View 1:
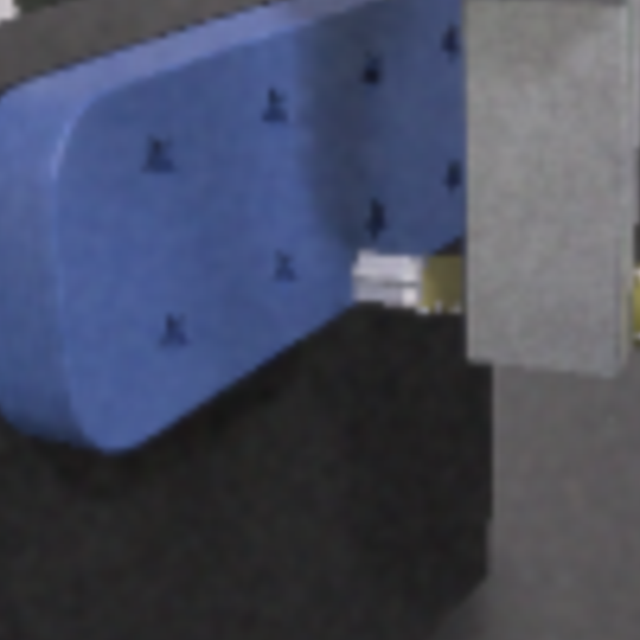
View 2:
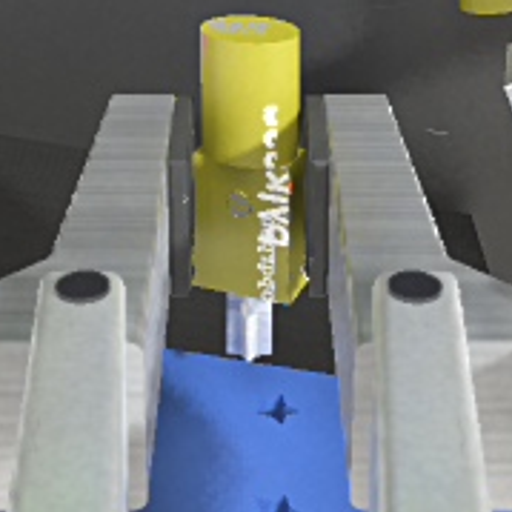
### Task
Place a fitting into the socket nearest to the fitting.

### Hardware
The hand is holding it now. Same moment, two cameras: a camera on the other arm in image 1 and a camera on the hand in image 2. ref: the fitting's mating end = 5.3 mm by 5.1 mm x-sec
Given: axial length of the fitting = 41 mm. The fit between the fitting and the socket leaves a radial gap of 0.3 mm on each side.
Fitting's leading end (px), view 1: [358, 276]
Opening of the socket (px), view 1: [285, 272]
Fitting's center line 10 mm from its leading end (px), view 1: [442, 284]
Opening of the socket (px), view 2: [274, 407]
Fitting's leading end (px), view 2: [249, 350]
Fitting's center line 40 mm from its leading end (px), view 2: [249, 40]
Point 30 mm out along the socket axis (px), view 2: [323, 192]
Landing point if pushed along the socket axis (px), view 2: [239, 397]
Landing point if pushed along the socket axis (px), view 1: [305, 268]
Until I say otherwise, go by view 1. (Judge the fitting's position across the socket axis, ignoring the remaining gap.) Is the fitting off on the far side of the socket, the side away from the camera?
Yes
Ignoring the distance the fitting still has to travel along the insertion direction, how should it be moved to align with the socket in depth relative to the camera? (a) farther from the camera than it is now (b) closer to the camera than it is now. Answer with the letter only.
b
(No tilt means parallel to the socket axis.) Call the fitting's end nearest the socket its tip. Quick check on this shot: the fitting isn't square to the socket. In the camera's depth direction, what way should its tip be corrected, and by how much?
Away from the camera, 10°
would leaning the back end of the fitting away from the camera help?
no
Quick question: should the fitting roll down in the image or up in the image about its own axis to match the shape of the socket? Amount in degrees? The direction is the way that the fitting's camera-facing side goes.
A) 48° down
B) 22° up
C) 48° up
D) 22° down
D
